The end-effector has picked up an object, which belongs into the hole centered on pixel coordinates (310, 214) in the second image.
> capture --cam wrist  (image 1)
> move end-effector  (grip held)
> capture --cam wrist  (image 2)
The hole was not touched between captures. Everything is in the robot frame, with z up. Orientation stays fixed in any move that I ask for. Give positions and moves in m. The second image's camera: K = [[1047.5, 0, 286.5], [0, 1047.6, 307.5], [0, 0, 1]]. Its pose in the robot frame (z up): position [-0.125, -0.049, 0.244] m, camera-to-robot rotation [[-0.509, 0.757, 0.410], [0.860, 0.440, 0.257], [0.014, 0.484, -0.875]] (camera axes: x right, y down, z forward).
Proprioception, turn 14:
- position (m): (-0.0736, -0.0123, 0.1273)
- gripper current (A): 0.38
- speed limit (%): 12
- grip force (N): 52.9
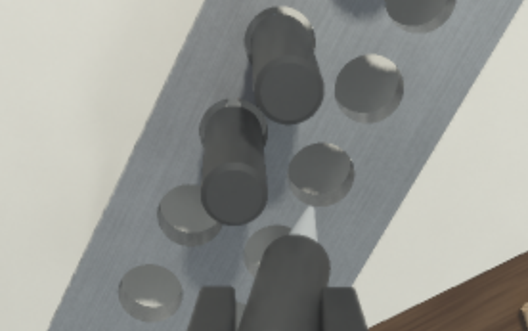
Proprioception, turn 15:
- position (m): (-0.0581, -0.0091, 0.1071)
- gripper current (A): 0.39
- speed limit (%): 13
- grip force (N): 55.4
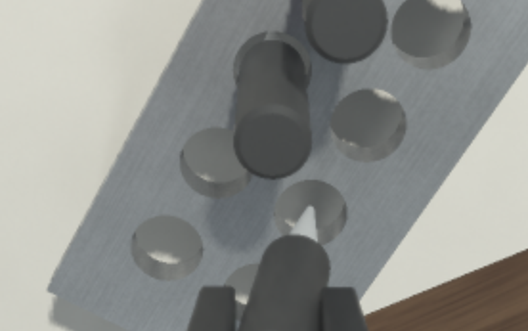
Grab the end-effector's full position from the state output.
(-0.0581, -0.0091, 0.1071)
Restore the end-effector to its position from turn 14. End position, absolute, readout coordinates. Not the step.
(-0.0736, -0.0123, 0.1273)
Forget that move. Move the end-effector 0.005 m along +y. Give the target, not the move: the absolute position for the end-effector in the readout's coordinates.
(-0.0581, -0.0041, 0.1071)
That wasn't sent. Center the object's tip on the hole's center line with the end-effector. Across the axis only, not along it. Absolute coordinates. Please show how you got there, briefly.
Now at (-0.0581, -0.0091, 0.1071)
Move by (0.0008, 0.0006, 0.0000)
x: -0.0581 + 0.0008 = -0.0573
y: -0.0091 + 0.0006 = -0.0085
z: 0.1071 + 0.0000 = 0.1071
Final answer: (-0.0573, -0.0085, 0.1071)
